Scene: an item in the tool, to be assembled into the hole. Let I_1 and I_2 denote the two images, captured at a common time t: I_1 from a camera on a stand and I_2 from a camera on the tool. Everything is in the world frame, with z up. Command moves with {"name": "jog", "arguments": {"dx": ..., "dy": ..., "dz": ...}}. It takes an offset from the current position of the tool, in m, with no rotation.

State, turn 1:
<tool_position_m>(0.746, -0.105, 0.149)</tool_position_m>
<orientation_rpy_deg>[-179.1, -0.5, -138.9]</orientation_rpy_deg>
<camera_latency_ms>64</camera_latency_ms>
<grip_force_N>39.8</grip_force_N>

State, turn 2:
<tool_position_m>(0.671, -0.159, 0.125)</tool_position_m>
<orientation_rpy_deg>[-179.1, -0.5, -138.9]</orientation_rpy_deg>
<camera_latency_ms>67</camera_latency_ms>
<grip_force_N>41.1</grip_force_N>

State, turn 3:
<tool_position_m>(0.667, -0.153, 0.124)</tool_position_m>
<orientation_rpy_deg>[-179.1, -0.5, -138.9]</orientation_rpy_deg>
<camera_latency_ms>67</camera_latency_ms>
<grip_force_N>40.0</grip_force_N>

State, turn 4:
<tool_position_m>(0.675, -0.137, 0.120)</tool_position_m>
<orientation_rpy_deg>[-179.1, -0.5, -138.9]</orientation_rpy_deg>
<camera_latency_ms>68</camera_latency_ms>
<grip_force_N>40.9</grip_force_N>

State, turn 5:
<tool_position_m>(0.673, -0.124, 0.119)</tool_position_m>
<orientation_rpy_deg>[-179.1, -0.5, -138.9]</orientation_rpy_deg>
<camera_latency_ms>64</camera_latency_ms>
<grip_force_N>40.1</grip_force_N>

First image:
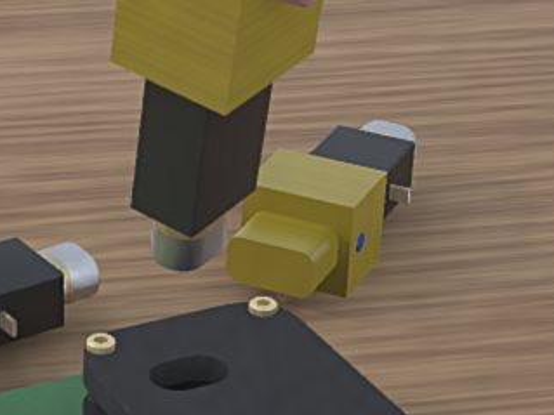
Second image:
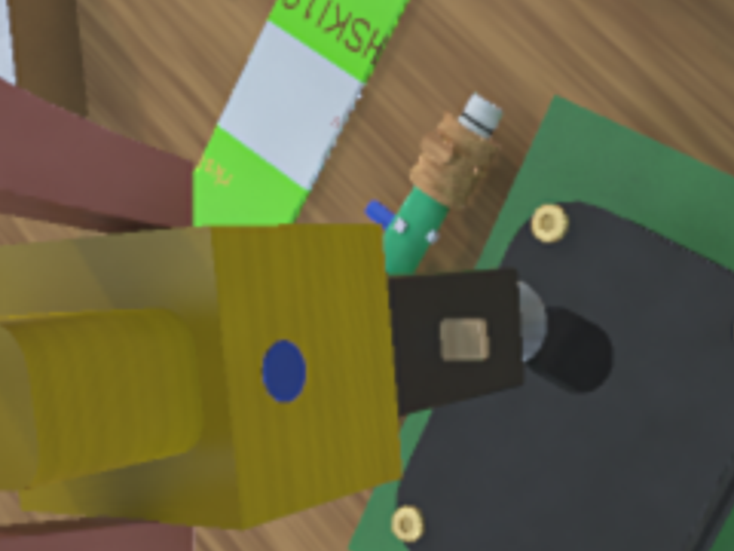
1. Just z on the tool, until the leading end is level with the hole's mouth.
{"name": "jog", "arguments": {"dx": 0.000, "dy": 0.000, "dz": -0.026}}

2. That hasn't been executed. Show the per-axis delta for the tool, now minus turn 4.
(-0.002, 0.013, -0.001)
